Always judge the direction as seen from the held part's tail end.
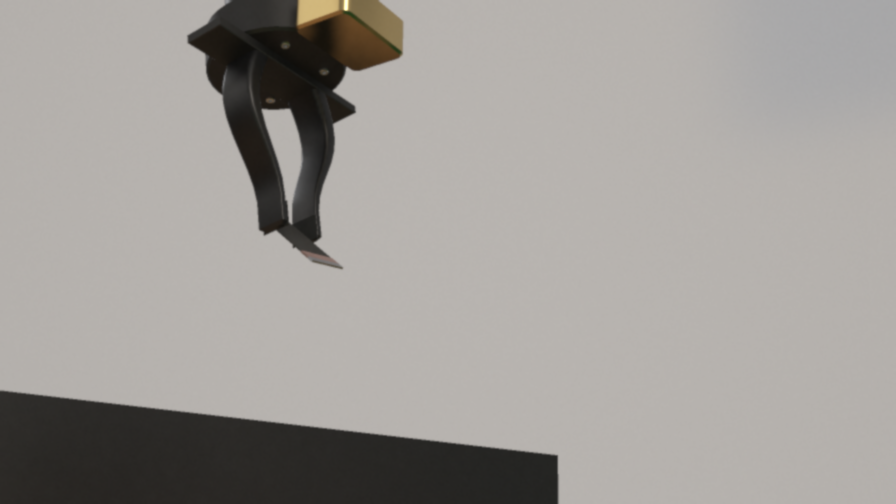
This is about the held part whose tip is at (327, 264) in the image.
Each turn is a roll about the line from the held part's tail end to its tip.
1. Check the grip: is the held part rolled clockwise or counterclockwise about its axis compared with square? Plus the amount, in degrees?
6.9° clockwise
